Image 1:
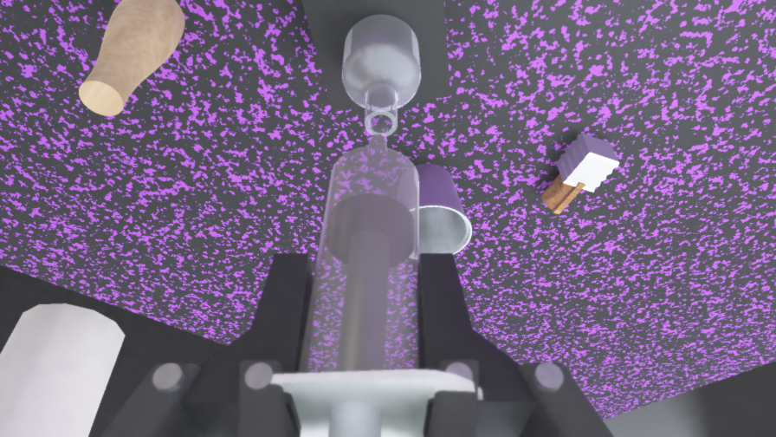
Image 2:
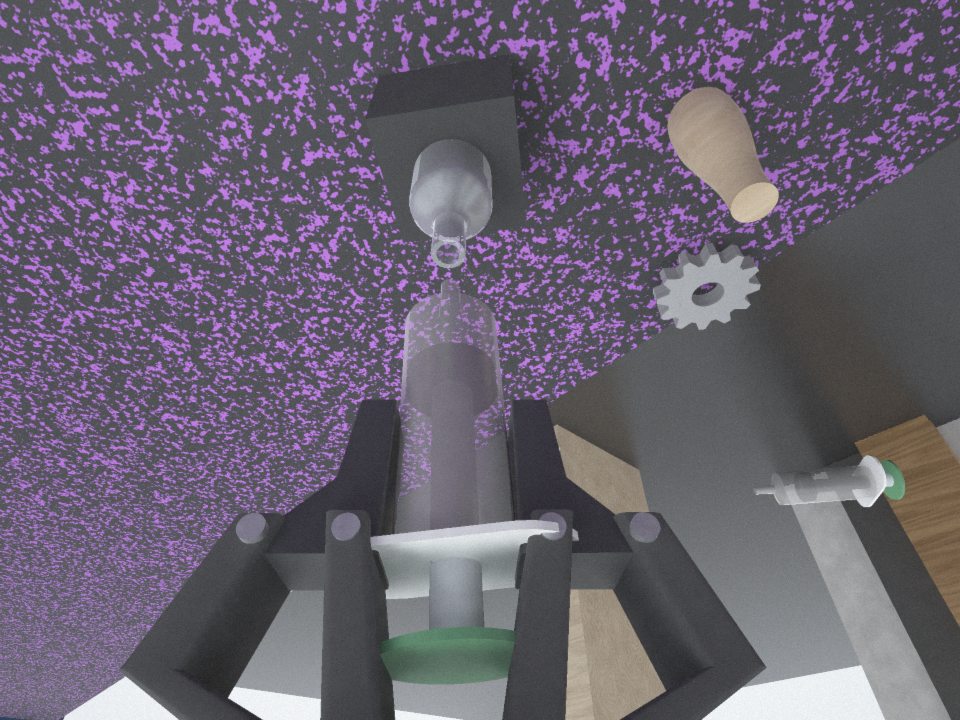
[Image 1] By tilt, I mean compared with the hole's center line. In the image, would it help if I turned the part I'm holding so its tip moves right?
No
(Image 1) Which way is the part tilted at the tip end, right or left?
Right
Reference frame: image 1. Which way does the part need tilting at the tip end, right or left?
Left
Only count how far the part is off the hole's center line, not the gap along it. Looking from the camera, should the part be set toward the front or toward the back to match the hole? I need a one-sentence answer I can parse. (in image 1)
It should be set toward the back.
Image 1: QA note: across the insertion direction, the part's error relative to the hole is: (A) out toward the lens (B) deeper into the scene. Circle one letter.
A
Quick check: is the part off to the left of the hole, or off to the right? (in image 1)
It's off to the left.
